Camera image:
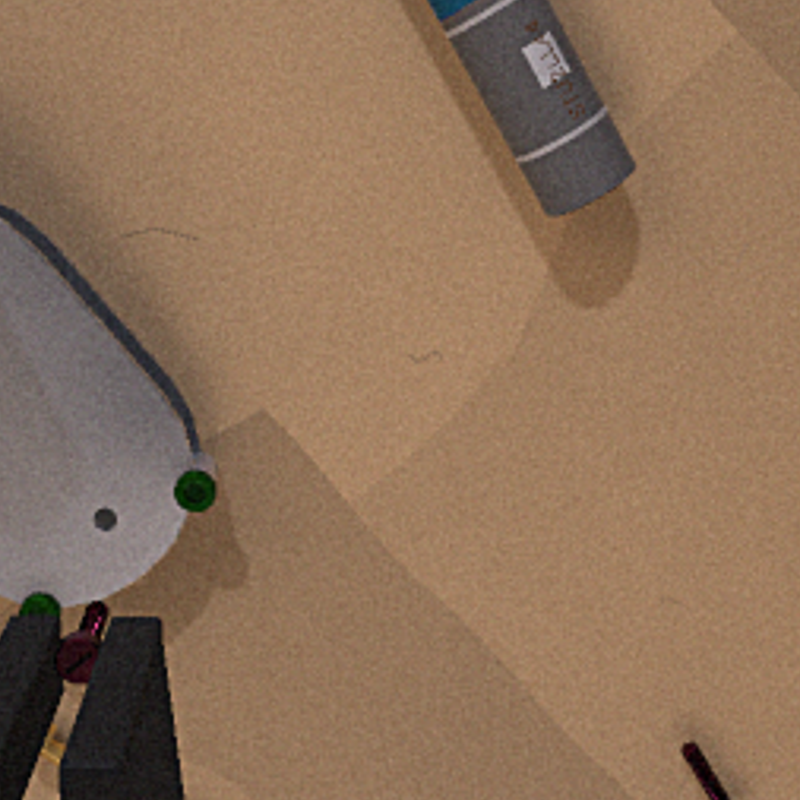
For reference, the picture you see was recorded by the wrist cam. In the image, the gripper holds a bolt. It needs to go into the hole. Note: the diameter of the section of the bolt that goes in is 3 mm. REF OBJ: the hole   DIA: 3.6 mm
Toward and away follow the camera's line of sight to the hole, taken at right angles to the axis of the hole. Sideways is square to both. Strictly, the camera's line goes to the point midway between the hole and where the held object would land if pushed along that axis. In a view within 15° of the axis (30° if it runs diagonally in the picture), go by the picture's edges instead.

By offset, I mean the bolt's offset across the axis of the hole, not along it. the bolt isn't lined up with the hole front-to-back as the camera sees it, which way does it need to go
back, away from the camera
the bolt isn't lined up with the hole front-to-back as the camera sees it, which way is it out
forward, toward the camera
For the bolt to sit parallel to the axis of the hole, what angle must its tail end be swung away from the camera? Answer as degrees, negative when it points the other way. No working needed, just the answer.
5
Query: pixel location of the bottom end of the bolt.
(97, 611)
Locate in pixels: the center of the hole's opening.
(105, 519)
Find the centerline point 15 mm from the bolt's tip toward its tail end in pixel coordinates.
(82, 654)
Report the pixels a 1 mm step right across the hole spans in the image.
6.8
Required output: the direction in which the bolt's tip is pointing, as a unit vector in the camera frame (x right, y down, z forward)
[-0.04, -0.21, 0.98]
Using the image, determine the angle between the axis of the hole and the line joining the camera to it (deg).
21 degrees
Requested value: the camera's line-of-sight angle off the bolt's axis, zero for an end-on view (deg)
20 degrees
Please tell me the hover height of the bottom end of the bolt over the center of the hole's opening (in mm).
34.3 mm
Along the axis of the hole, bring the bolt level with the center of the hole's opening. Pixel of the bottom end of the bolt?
(132, 518)
